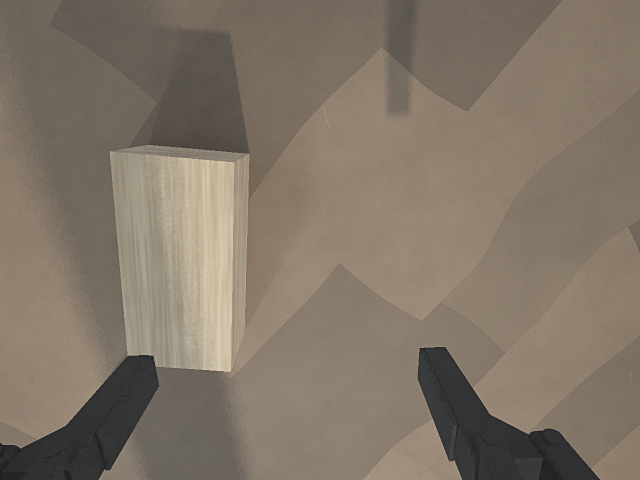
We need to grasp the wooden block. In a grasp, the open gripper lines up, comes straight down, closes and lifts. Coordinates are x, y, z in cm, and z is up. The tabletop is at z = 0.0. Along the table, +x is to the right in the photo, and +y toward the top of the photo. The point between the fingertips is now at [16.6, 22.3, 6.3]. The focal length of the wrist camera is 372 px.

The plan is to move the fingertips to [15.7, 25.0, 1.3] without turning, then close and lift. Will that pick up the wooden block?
No

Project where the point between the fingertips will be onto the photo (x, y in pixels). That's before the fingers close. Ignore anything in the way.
[274, 249]

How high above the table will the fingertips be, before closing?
1.3 cm

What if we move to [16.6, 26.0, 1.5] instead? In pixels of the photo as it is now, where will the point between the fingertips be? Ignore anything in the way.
[293, 229]

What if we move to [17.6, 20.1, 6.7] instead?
[315, 423]

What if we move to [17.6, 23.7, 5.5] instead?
[316, 319]

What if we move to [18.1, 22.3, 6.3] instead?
[330, 366]

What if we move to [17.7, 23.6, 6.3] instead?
[319, 334]

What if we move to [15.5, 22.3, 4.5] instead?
[264, 339]
